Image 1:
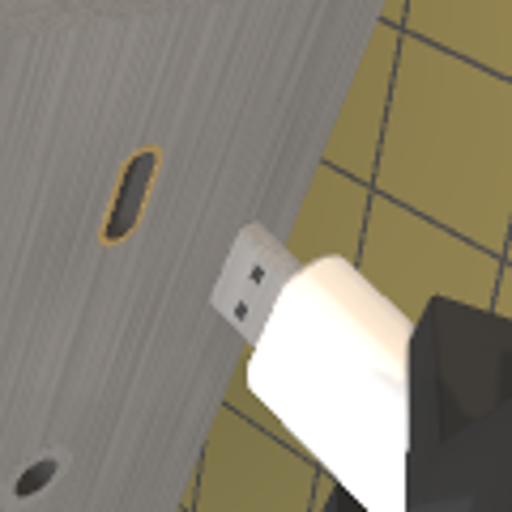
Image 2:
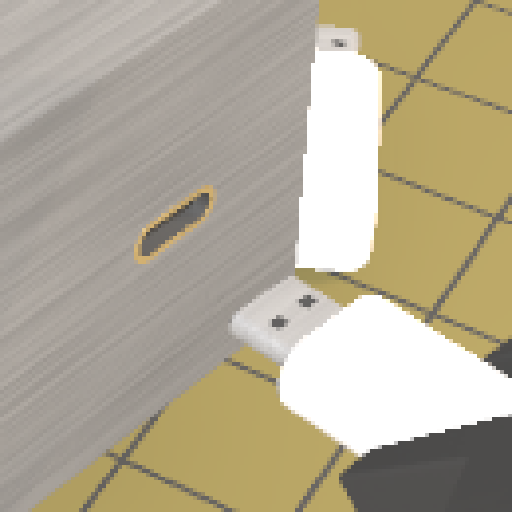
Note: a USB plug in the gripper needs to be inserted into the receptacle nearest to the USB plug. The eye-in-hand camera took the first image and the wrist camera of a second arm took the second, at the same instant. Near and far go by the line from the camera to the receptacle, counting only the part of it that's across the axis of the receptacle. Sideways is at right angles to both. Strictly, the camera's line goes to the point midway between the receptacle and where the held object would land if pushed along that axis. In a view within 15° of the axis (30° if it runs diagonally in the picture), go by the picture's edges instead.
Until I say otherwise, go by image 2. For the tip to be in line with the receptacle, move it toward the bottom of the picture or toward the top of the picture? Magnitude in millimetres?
up, 1.5 mm
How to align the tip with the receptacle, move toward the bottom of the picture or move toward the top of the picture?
up
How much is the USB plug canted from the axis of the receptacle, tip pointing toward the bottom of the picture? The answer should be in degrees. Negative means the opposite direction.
0
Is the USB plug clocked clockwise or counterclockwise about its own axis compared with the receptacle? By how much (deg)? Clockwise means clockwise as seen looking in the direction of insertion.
clockwise, 2°
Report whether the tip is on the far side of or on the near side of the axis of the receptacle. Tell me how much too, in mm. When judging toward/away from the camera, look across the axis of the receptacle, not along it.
far side, 2.1 mm
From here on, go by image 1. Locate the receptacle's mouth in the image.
[130, 196]
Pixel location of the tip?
[233, 262]
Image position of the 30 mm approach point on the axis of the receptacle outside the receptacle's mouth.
[391, 453]
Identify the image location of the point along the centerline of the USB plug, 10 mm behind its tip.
[318, 346]
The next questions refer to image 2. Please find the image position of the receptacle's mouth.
[174, 224]
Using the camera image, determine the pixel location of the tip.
[260, 303]
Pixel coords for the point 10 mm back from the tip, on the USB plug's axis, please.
[356, 366]
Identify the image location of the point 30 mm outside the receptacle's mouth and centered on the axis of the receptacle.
[466, 416]
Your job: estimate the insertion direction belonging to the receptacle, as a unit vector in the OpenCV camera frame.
[-0.67, -0.40, 0.62]
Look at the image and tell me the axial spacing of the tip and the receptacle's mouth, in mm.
9.5 mm
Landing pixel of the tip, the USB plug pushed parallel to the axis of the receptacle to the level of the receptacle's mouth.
[174, 245]
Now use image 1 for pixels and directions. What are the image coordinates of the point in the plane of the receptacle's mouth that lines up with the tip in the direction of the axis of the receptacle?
[156, 187]
